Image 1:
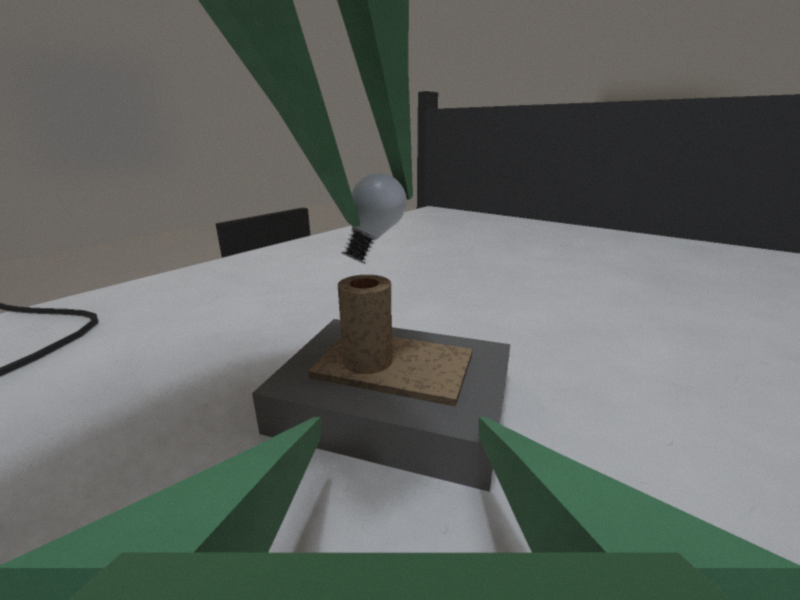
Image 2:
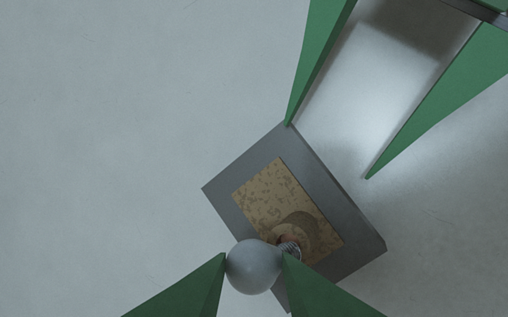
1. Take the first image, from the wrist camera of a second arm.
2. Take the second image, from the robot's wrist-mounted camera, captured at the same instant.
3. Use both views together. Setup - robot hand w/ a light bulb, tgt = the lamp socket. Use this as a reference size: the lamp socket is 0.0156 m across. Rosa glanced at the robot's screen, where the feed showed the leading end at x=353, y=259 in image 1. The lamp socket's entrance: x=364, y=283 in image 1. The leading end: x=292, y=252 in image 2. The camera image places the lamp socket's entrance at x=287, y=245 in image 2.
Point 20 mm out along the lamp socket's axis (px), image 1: x=362, y=245
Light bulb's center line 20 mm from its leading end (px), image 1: x=369, y=222
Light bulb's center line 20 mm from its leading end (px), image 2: x=267, y=261
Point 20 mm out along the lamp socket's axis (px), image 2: x=280, y=255
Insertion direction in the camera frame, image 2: [0.31, -0.02, 0.95]
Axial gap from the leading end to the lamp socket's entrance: 14.2 mm
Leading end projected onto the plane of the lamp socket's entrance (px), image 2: x=297, y=246
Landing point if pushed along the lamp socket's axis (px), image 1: x=354, y=285
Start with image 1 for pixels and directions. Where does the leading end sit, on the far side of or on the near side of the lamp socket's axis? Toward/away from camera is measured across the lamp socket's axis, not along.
Near side
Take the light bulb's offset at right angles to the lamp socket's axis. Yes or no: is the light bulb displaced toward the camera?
Yes
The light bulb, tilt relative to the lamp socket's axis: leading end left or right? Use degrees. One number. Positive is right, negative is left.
-27
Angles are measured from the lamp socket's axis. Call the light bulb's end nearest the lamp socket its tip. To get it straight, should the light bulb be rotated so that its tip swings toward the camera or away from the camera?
Away from the camera
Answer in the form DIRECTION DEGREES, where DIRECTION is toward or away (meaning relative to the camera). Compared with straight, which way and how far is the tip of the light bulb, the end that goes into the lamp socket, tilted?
toward 17
